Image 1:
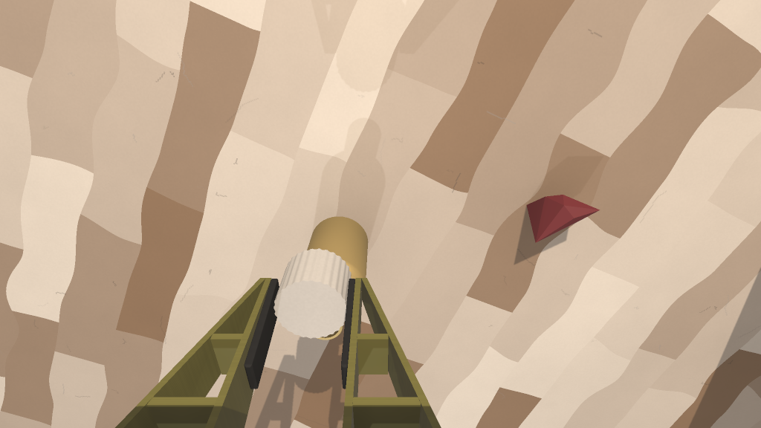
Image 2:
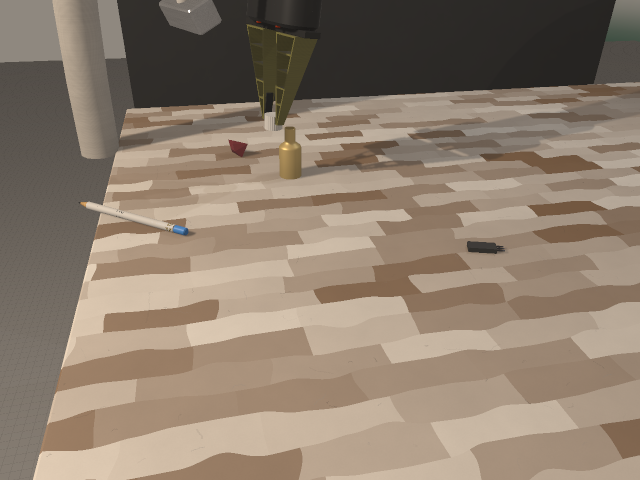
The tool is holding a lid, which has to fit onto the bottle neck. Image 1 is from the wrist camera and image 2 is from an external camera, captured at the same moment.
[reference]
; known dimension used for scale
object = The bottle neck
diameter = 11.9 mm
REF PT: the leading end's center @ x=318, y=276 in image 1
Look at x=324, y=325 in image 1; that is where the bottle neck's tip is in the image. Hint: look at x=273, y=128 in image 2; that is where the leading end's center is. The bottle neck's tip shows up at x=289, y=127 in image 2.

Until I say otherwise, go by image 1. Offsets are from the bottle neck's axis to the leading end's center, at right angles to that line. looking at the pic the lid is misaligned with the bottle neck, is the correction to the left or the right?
to the right
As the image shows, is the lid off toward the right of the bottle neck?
No
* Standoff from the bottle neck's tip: 4 mm
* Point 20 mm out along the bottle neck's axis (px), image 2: x=289, y=109
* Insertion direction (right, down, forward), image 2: [-0.01, 0.86, 0.51]
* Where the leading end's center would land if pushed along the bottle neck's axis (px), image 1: x=320, y=269
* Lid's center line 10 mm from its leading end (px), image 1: x=313, y=298
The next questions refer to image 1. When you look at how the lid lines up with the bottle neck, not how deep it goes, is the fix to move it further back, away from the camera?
Yes
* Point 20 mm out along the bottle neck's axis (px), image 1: x=315, y=373
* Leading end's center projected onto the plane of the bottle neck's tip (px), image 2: x=273, y=131
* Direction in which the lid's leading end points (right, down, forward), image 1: [0.00, -0.46, 0.89]
